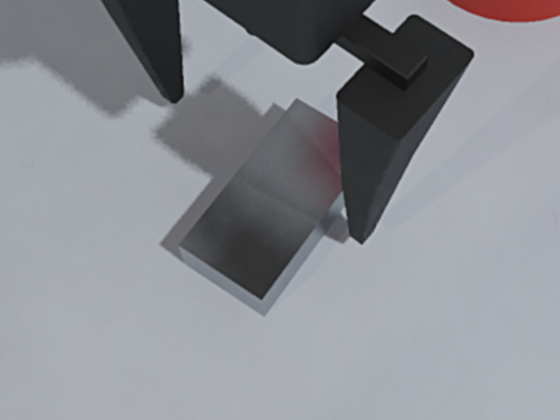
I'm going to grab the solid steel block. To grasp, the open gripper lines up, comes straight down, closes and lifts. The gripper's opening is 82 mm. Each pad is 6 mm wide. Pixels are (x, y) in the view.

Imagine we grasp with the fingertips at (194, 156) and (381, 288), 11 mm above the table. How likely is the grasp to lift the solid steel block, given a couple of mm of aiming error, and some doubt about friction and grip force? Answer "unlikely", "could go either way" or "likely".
likely
